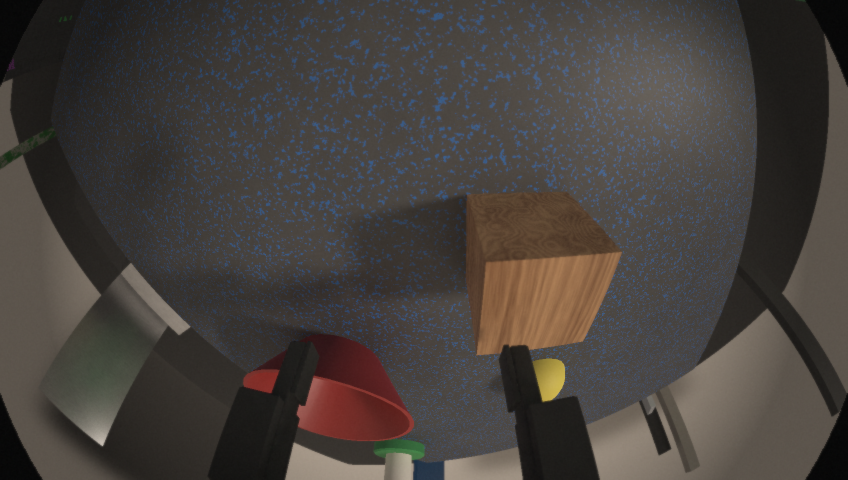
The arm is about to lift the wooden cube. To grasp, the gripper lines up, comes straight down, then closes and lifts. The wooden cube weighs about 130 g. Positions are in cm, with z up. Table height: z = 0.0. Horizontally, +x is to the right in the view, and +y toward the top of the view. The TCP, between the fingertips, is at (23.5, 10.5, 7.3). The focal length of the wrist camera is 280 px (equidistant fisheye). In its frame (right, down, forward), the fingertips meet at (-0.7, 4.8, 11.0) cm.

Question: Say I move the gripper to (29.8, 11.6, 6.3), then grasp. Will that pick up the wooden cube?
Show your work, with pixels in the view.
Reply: Open fingertips: (462, 320) and (619, 307)
Their height above the table: 6.3 cm
Way in: clear.
Between the pads: nothing. They close 0.3 cm short of it.
Answer: No.
